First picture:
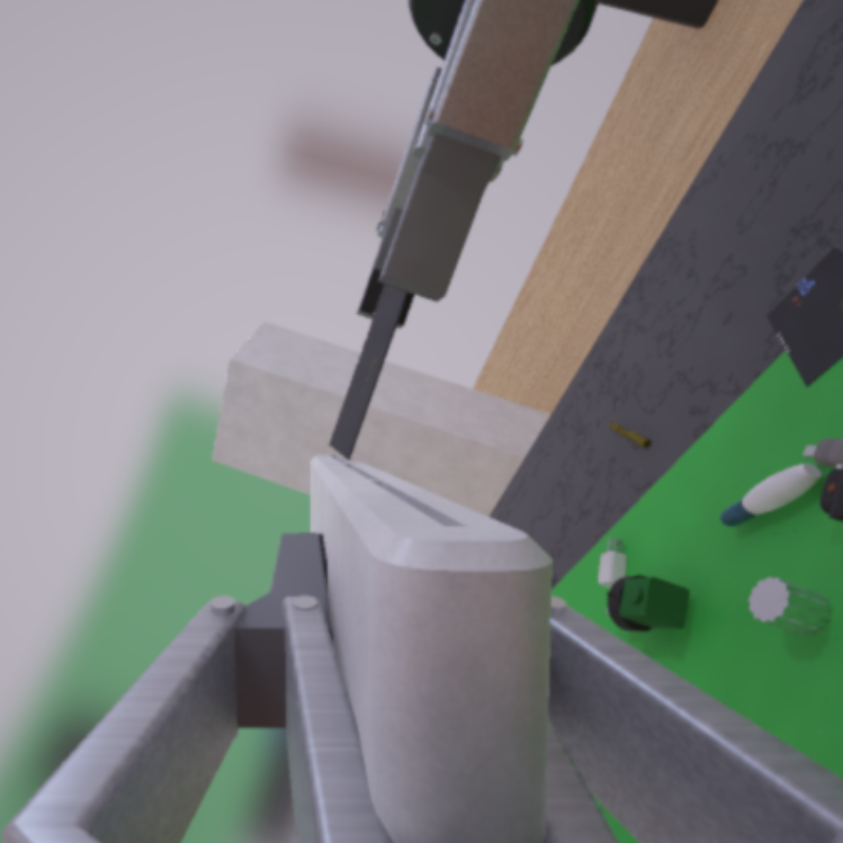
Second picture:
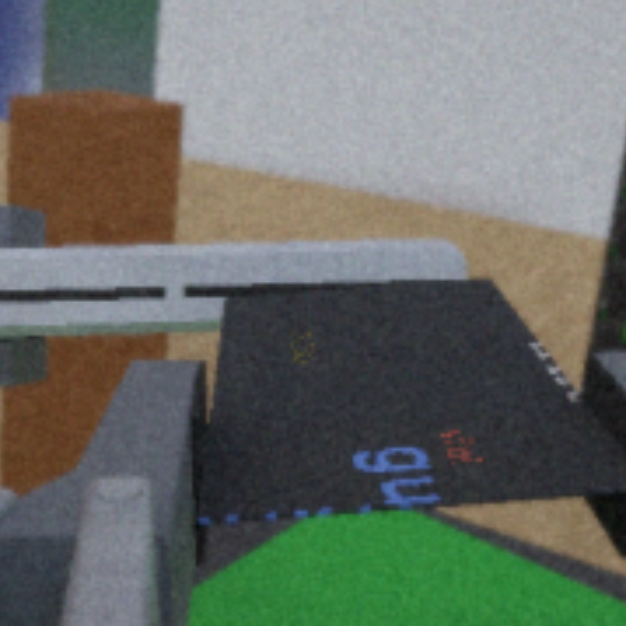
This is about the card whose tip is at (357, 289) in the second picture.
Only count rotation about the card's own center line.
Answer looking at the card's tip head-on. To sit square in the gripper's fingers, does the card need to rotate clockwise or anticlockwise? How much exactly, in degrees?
3.6 degrees anticlockwise
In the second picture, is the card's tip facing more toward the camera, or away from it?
Away
